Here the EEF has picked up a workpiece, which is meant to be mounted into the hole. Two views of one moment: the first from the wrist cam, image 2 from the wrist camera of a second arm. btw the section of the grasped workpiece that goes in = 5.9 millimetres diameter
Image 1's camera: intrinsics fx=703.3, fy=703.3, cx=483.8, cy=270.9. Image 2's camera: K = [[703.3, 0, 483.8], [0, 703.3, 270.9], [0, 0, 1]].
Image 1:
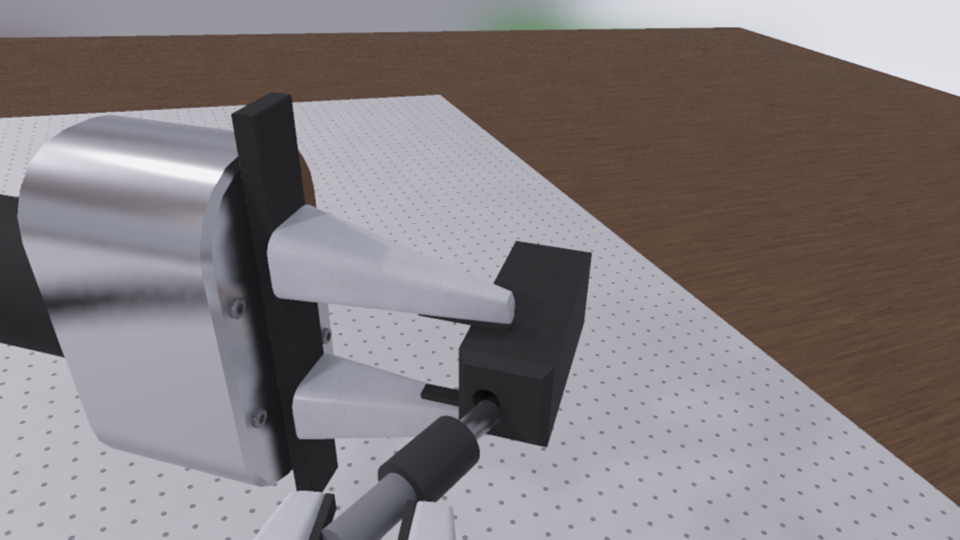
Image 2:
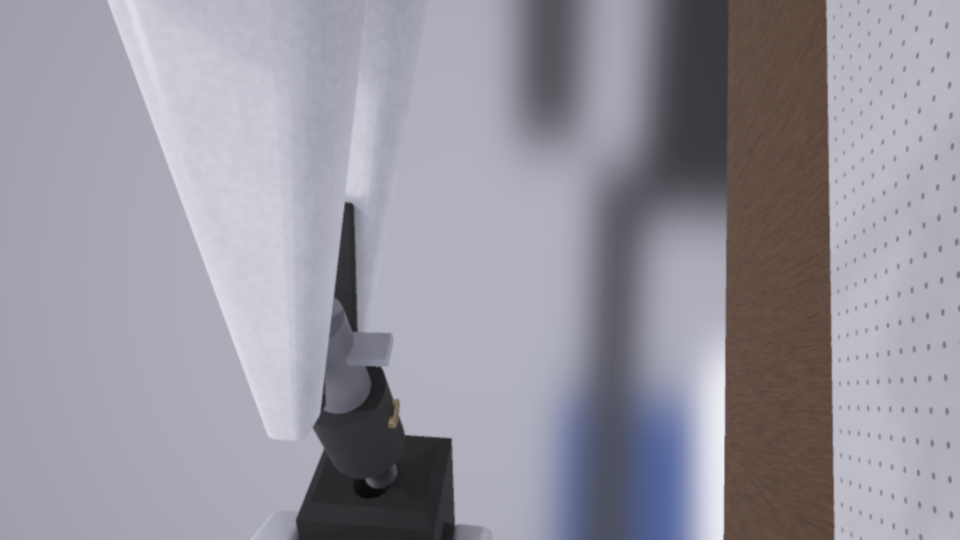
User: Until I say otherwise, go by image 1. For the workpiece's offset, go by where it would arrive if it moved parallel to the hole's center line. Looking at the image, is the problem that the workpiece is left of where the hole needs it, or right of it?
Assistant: It's right of it.
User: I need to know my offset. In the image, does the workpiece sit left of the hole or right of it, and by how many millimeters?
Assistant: Right of it, 1.9 mm
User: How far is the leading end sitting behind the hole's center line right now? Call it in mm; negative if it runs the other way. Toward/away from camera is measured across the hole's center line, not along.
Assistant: +1.0
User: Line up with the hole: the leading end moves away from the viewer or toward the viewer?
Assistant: Toward
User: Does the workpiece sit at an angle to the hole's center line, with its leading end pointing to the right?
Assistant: Yes
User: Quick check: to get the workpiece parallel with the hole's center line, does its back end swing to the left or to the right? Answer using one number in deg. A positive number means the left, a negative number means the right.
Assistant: -20
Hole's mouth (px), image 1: [485, 401]
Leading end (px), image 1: [490, 410]
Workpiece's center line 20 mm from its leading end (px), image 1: [434, 460]
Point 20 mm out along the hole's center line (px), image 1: [458, 464]
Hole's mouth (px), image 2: [371, 483]
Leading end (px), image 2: [381, 473]
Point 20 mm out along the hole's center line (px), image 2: [361, 398]
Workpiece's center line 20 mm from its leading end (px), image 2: [357, 421]
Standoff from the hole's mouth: 1.1 mm
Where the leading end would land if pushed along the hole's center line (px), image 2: [381, 477]
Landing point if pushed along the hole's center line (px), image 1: [492, 407]
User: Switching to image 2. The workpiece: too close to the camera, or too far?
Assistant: Too far
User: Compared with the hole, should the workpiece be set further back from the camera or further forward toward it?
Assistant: Further forward
